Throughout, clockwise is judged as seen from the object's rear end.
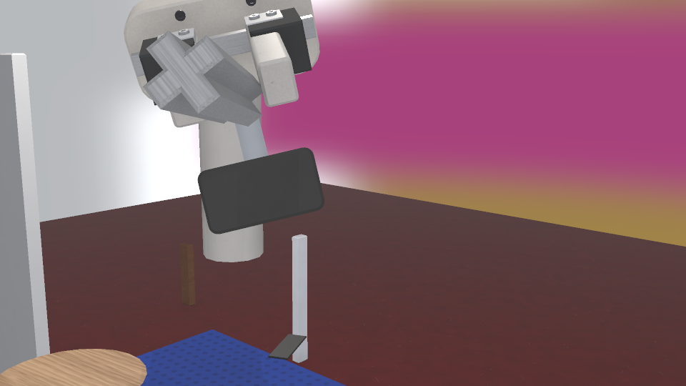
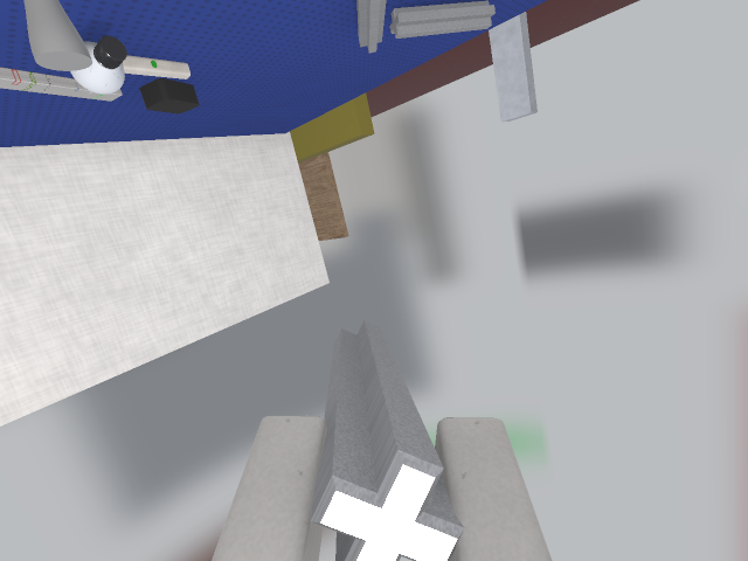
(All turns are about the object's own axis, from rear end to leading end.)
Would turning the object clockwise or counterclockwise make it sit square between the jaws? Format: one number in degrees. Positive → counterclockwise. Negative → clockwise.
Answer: 25
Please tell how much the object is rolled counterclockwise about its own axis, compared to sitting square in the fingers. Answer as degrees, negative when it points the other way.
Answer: -25
